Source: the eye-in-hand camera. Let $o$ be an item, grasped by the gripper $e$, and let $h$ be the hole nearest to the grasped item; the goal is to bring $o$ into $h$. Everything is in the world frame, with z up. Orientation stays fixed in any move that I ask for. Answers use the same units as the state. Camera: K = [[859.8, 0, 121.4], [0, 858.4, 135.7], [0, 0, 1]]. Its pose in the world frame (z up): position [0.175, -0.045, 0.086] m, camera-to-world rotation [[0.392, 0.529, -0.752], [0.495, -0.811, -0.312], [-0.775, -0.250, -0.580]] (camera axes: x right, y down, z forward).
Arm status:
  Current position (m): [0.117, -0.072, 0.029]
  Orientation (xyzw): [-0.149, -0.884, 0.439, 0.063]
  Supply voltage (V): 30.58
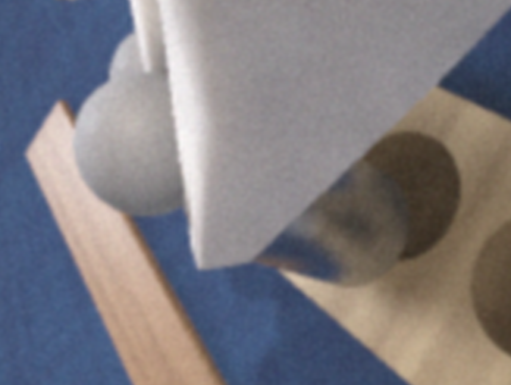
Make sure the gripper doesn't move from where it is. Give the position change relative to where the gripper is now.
[0.000, 0.000, 0.000]

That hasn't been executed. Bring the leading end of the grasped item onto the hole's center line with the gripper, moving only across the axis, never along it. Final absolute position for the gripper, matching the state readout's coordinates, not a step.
[0.117, -0.066, 0.029]
